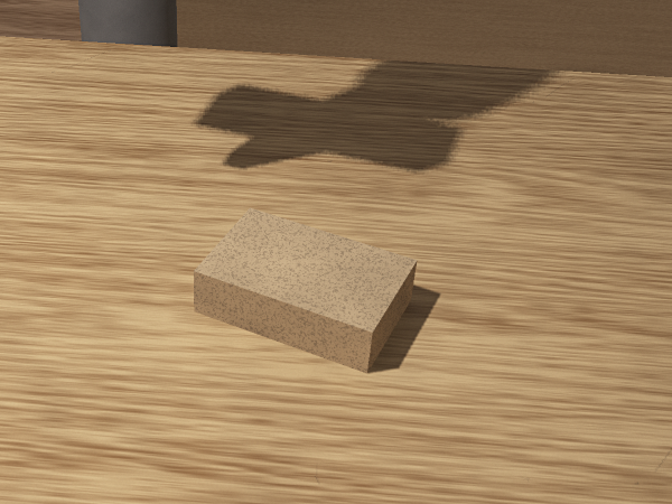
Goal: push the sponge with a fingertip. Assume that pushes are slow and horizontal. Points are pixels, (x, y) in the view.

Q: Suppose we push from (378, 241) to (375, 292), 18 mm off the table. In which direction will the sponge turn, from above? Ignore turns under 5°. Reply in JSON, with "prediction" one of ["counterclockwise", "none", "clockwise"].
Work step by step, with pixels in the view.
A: In the view, it goes mostly down.
The center of mass is at (305, 286). Projected to the push's height, it's at (305, 281).
The push's line passes right of the center of mass.
Pushing down, right of the center of mass, turns it clockwise.
Answer: {"prediction": "clockwise"}
